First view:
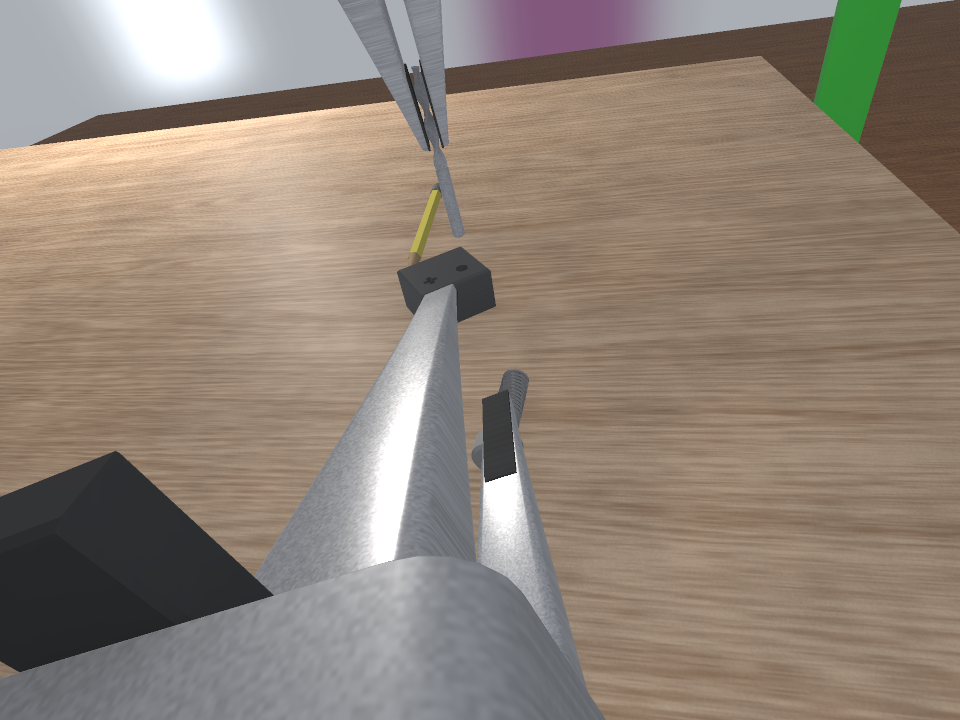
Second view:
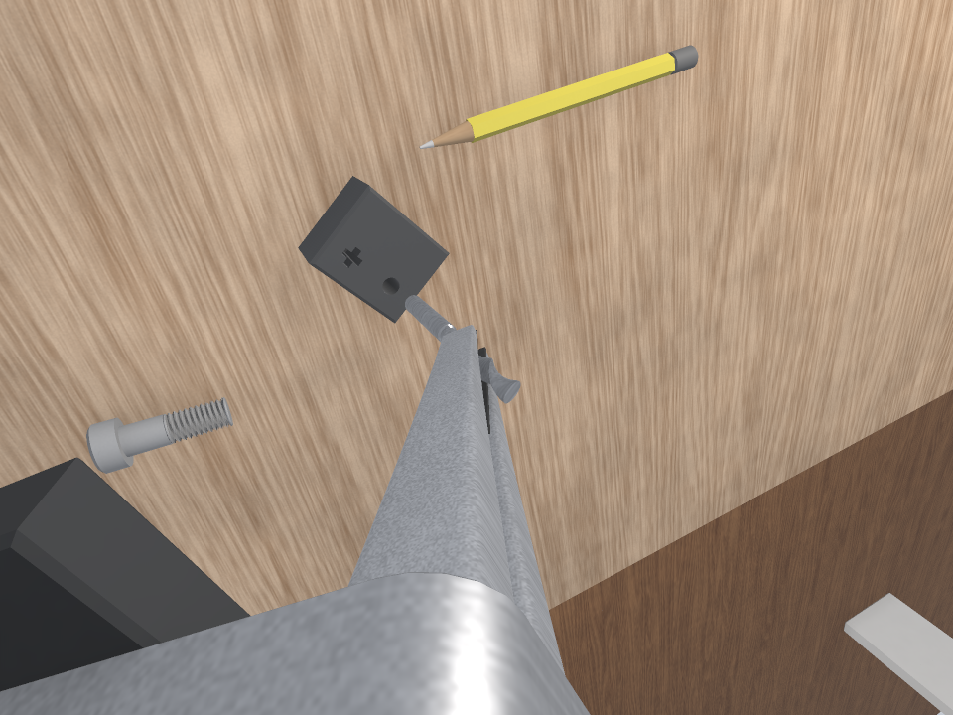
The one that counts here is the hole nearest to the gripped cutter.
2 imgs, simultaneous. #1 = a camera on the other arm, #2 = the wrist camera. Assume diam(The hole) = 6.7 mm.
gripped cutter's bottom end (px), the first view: (459, 235)
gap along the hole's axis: 18 mm
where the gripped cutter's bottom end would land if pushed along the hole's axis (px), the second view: (397, 288)
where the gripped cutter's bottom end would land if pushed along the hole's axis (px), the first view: (465, 265)
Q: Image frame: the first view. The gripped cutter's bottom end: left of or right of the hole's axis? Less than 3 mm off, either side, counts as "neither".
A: neither
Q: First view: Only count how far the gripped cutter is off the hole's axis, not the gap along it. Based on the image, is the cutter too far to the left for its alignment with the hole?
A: No
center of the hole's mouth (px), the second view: (391, 286)
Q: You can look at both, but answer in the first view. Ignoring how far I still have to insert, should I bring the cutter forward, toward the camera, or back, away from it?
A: I should bring it forward.
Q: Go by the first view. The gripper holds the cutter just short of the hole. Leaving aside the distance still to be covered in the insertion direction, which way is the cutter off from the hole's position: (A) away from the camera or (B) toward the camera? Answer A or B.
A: A
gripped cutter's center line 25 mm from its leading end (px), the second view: (436, 324)
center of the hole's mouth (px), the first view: (461, 268)
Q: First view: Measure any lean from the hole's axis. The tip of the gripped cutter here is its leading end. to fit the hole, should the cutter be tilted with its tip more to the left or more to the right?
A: left
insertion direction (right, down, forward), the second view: [-0.42, -0.40, 0.82]
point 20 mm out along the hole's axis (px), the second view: (408, 303)
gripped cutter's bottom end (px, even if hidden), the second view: (412, 303)
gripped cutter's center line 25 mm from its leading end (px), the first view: (447, 188)
